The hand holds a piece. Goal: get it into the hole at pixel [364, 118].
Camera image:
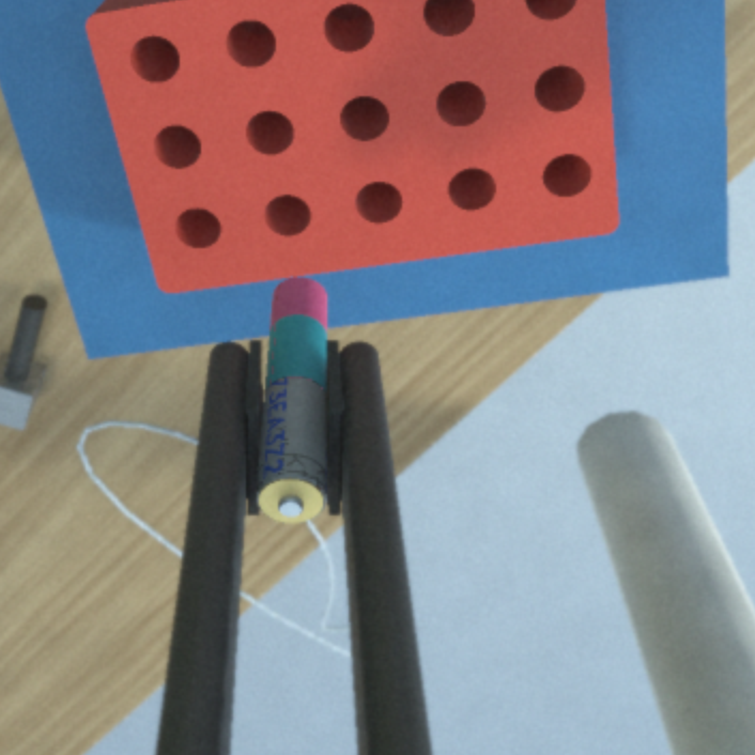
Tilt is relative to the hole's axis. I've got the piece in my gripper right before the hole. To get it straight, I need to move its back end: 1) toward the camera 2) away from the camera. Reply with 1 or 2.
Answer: 1
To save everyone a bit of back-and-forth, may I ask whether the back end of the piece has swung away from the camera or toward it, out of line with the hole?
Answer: Away
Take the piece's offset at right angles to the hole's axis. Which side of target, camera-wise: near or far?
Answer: Far.
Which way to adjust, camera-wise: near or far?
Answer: Near.
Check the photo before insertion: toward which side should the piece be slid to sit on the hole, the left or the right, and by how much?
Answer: The right, 14 mm
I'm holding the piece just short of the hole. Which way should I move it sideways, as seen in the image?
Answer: Right.
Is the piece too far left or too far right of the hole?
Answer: left
